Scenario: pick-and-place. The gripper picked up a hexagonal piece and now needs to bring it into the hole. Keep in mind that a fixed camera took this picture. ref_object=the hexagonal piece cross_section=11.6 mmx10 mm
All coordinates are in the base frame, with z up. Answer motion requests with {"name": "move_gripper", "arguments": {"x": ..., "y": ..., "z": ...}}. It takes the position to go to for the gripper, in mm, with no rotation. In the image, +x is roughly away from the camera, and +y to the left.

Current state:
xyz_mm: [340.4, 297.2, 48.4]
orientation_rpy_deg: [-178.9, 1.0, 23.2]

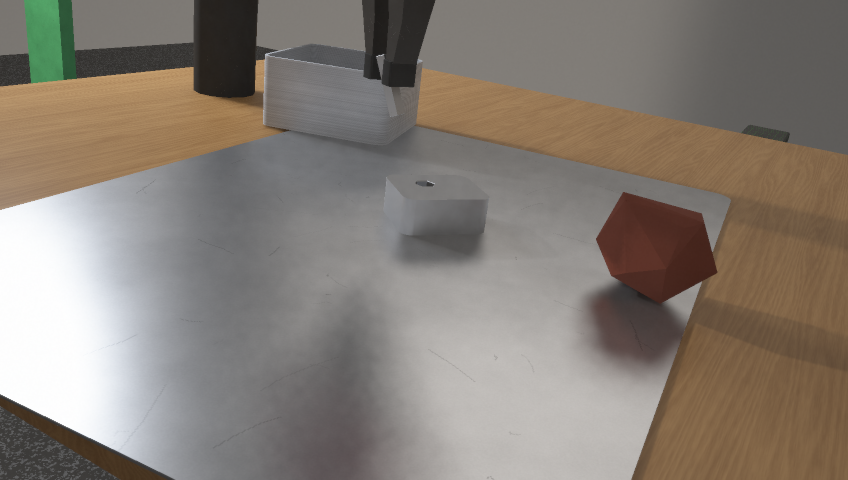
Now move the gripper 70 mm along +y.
{"name": "move_gripper", "arguments": {"x": 340.4, "y": 367.2, "z": 48.4}}
